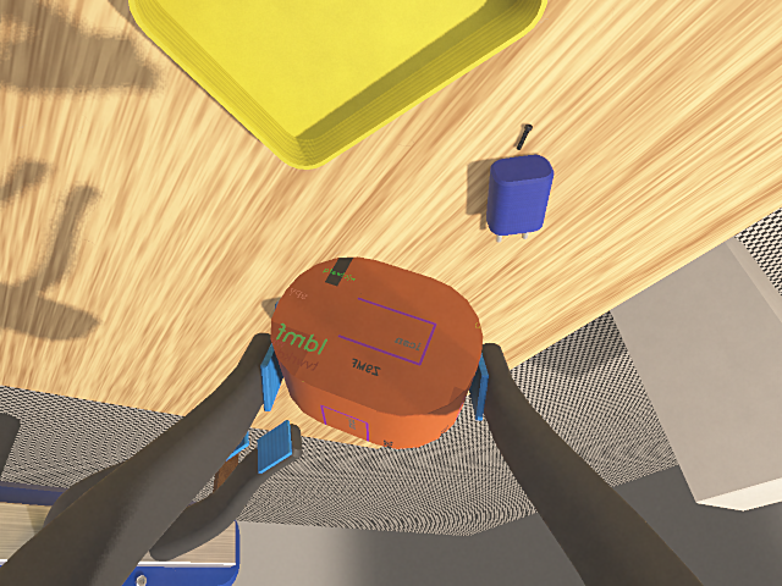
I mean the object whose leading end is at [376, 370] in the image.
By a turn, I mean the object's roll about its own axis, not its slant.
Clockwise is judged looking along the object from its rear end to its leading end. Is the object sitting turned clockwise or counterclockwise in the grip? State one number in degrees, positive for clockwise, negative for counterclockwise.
19.1

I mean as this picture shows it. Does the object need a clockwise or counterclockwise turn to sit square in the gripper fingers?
counterclockwise

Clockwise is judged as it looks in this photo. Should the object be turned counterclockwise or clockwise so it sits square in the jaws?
counterclockwise

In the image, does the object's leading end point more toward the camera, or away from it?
away

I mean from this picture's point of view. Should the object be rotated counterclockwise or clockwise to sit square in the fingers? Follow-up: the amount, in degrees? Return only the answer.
counterclockwise, 19.1°
